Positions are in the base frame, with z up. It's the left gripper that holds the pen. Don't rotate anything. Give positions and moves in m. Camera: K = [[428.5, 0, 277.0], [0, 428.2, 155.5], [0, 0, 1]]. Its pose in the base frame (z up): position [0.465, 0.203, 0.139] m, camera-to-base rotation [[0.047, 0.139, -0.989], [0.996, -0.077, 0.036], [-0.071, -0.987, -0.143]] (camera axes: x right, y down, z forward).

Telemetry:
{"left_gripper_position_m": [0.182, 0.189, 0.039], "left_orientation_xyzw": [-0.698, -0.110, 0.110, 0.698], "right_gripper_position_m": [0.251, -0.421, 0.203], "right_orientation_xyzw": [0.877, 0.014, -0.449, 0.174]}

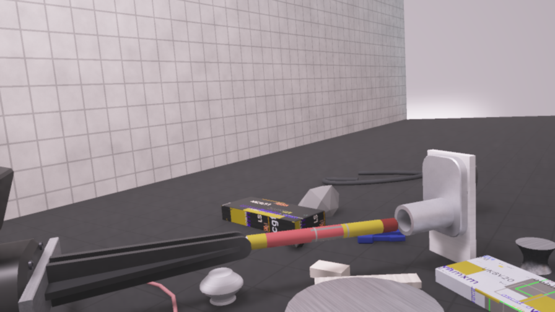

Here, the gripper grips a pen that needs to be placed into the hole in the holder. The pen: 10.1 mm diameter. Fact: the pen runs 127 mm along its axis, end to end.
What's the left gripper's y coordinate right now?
0.189 m
